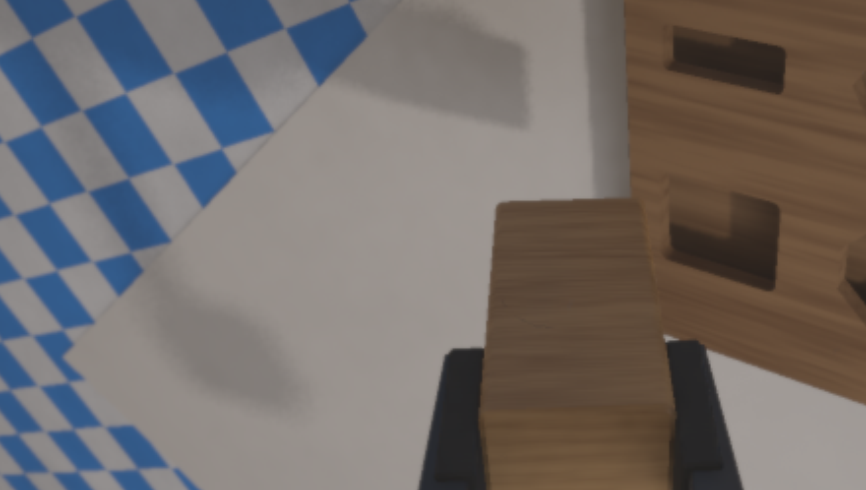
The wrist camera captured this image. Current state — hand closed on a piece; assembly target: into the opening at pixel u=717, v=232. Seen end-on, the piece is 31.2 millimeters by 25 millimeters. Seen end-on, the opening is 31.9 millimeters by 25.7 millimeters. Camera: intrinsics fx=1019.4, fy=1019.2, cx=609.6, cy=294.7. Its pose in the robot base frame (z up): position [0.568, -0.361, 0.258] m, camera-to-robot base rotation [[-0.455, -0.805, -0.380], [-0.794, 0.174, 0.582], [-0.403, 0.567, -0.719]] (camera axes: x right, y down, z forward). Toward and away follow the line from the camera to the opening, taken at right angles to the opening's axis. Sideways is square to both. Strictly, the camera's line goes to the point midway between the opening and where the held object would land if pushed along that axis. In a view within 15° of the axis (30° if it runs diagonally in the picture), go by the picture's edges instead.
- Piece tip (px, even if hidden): (571, 247)
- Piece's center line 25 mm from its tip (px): (574, 317)
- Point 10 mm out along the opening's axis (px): (697, 253)
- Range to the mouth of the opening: 24.9 cm
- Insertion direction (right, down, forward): [0.53, -0.53, 0.66]
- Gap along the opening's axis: 39 mm
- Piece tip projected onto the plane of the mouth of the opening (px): (661, 165)
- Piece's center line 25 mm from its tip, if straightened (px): (502, 309)
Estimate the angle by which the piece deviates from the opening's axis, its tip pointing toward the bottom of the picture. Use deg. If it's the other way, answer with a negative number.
-26.4
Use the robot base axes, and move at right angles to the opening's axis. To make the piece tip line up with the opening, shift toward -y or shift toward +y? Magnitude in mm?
7 mm -y
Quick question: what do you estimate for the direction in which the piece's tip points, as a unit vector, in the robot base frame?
[0.19, 0.41, -0.89]
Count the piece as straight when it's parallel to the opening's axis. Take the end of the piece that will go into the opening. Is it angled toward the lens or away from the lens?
Away from the lens
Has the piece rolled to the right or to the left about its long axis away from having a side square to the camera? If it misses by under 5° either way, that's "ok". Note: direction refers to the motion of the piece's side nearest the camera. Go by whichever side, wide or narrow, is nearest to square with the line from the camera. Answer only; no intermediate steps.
ok
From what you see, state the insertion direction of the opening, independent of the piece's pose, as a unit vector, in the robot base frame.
[-0.06, -0.12, -0.99]
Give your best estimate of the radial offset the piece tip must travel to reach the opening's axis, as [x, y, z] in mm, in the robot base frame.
[-19.9, -6.9, 2.1]
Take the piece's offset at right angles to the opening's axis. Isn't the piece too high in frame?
Yes
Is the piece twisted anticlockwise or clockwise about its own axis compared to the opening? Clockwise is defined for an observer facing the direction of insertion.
Clockwise
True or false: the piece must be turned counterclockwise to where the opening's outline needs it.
True
